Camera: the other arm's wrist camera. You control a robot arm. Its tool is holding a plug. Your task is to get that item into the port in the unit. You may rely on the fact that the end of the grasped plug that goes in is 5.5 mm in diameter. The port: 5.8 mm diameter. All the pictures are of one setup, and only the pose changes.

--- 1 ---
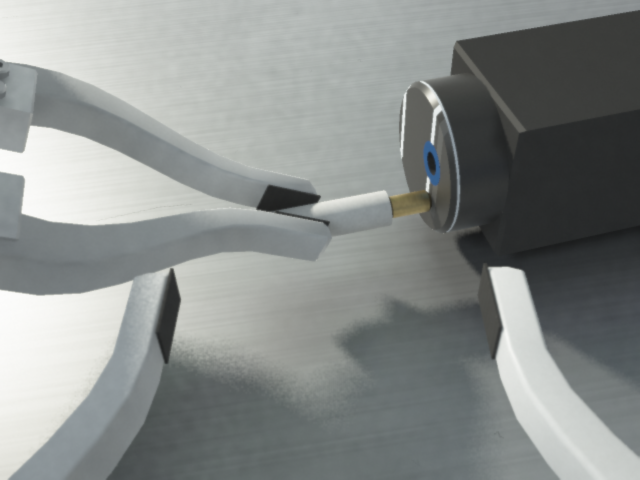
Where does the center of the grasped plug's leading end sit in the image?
[429, 200]

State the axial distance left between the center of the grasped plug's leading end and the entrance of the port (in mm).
0.2

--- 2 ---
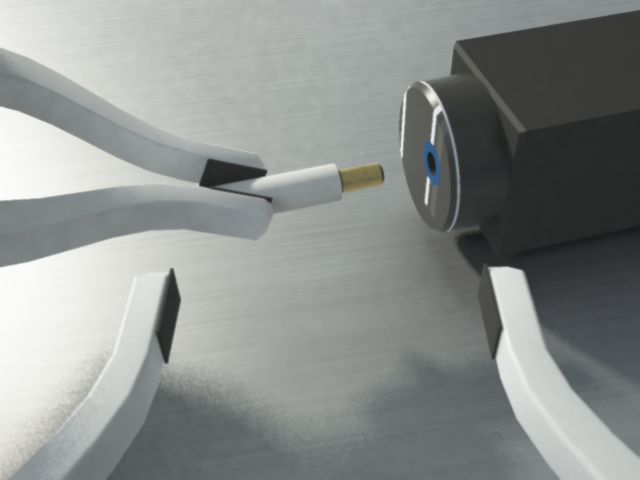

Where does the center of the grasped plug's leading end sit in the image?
[381, 173]

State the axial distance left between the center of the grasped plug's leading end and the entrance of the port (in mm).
12.5

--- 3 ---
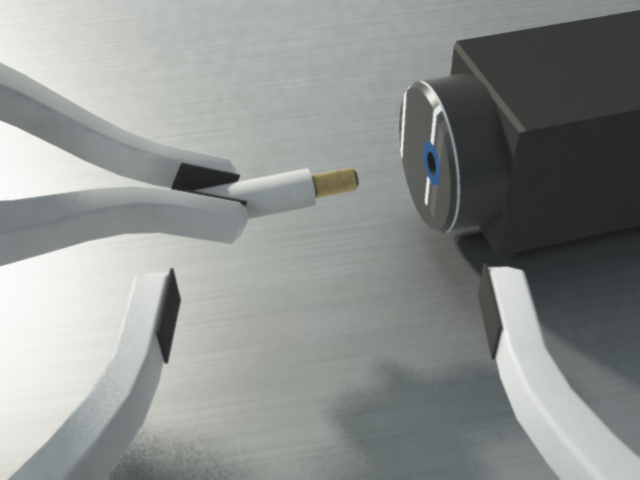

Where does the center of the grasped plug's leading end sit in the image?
[356, 178]

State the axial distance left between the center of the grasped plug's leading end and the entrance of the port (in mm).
18.7

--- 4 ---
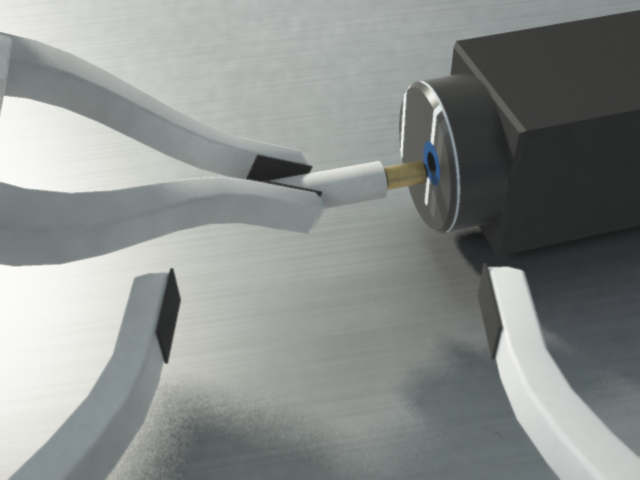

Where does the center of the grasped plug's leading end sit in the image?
[425, 171]

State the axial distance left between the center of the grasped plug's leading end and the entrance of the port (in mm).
1.7

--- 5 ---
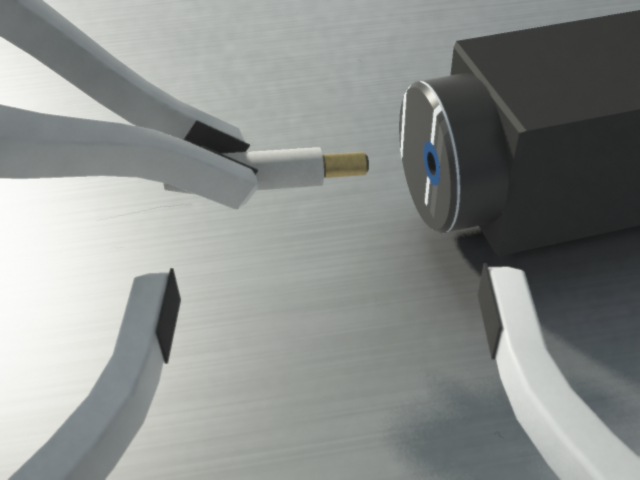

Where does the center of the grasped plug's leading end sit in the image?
[367, 163]

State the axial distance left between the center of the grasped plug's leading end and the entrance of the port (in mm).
16.1

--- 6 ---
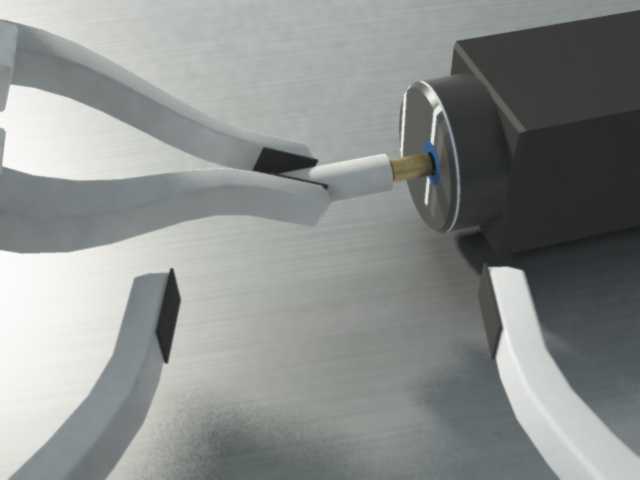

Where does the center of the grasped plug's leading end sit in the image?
[431, 163]

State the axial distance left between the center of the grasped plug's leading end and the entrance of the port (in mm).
0.1

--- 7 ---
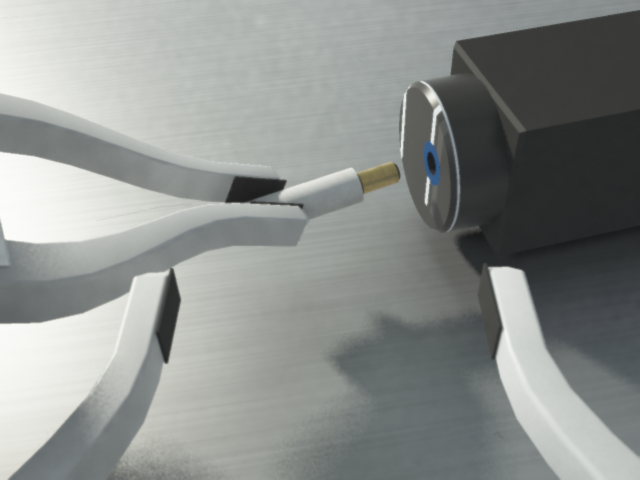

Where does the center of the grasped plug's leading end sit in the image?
[397, 171]

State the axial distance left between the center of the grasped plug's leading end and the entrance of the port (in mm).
6.7

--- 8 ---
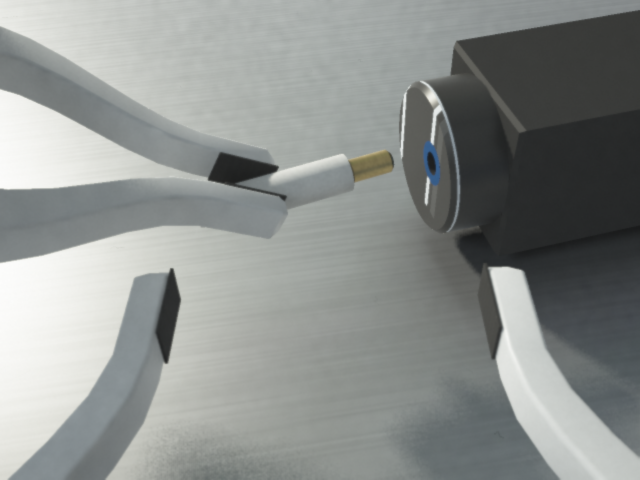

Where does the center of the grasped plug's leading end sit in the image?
[390, 160]

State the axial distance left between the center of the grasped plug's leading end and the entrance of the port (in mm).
10.4
